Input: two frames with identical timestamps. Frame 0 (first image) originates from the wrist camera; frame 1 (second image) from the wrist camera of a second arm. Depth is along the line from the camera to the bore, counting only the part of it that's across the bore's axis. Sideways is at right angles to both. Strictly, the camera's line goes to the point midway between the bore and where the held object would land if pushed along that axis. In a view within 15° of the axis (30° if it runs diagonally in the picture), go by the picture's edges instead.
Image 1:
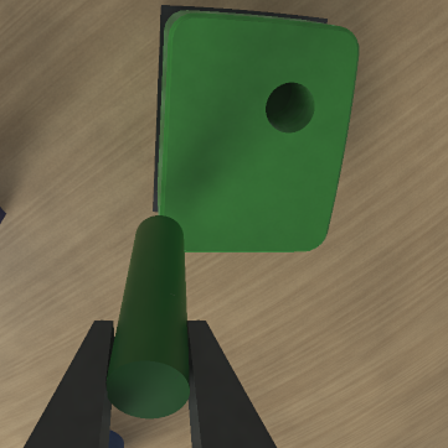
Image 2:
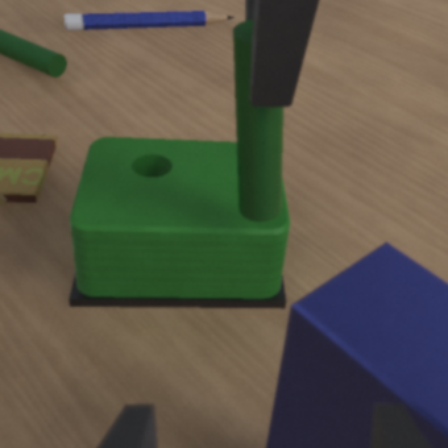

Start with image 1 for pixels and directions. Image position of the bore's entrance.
(290,108)
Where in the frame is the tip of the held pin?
(159,237)
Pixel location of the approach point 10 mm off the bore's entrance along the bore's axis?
(304,119)
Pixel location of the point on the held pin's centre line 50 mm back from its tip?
(147,388)
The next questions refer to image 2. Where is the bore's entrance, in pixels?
(152,165)
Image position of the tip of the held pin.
(260,207)
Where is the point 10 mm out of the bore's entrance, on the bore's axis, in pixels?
(151,137)
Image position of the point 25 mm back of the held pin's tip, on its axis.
(259,129)
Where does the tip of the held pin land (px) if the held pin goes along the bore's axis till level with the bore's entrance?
(257,232)
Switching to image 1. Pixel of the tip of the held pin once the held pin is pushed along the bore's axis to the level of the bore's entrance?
(158,220)
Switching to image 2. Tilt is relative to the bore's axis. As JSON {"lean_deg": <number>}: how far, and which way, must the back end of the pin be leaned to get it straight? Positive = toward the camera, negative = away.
{"lean_deg": -4}
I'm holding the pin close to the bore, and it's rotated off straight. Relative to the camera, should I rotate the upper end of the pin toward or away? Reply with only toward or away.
away
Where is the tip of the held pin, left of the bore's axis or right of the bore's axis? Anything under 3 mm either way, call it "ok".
right
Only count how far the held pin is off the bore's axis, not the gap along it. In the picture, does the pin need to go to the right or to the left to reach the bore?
It needs to go to the left.
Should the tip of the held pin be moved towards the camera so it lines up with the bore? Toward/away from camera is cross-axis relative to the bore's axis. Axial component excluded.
no
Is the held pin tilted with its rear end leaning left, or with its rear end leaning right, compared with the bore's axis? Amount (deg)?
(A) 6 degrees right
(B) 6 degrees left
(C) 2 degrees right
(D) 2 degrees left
B
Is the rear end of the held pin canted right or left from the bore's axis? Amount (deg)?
left, 6 degrees
